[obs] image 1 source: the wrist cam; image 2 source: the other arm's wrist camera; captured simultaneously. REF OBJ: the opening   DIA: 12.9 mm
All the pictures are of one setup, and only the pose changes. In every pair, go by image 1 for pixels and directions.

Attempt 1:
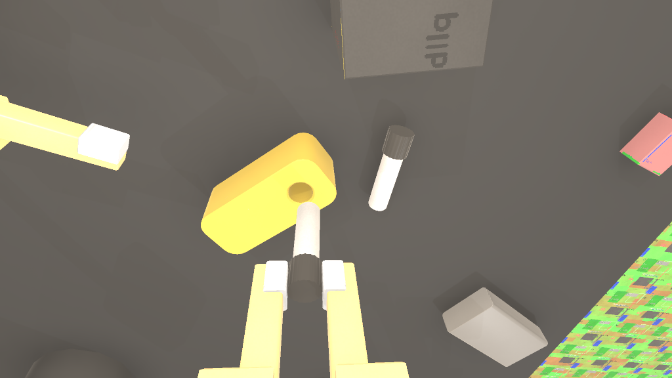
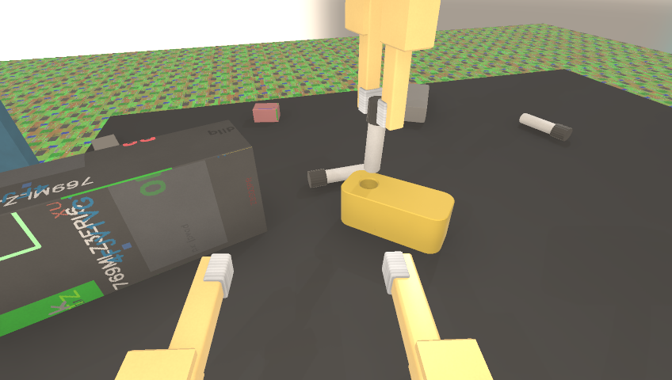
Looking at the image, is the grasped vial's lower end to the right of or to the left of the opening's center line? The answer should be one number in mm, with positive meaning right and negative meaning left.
4.2
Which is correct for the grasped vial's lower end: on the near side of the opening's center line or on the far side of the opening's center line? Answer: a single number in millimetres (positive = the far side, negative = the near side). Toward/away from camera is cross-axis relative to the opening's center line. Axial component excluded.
4.1
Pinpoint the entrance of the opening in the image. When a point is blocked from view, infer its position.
(300, 193)
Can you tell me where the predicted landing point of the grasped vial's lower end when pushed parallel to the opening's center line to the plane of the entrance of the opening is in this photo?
(308, 200)
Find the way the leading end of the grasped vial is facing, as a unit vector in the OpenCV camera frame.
[-0.02, -0.59, 0.80]
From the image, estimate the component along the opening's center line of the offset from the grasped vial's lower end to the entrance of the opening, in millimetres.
8.4 mm

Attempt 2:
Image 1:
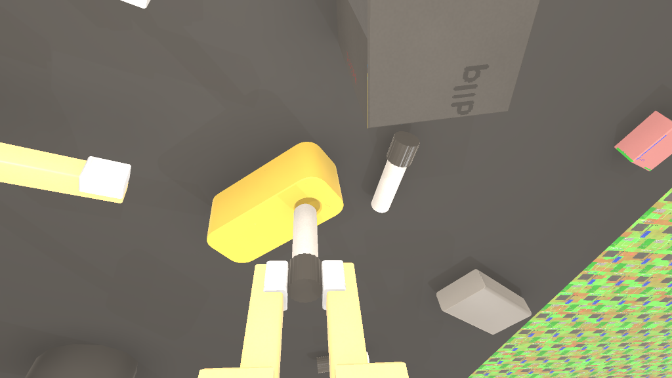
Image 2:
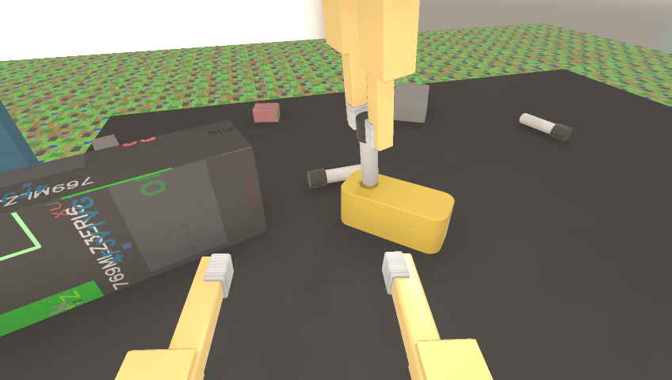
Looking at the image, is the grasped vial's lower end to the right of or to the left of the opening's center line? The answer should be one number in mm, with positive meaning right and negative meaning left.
-1.6
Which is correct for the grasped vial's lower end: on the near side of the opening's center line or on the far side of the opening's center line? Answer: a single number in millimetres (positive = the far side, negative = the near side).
-0.1
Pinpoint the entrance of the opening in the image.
(307, 207)
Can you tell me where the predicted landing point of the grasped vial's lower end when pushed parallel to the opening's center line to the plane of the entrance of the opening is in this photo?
(304, 207)
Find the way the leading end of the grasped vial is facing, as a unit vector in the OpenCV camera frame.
[-0.06, -0.57, 0.82]
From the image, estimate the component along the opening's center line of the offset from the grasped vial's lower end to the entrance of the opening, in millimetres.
3.0 mm

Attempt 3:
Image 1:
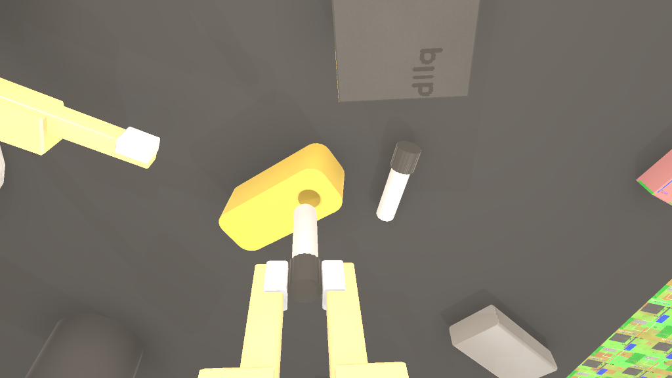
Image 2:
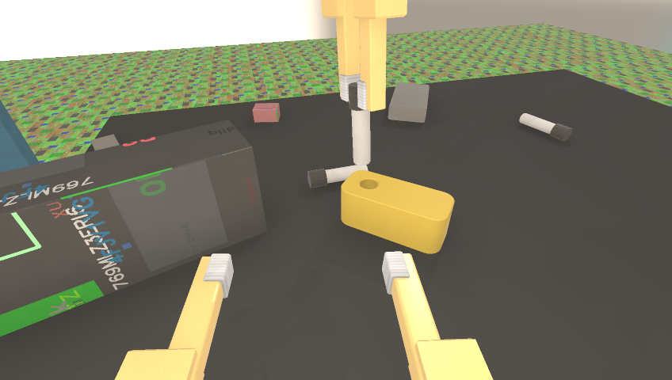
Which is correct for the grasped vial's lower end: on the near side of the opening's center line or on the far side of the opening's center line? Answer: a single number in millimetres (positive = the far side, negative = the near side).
-6.2
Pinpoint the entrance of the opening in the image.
(308, 200)
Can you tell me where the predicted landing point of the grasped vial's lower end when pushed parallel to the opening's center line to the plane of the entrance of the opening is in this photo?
(309, 190)
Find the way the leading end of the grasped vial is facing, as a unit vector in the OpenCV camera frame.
[-0.06, -0.57, 0.82]
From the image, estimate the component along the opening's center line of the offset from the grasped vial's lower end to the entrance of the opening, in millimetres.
19.1 mm
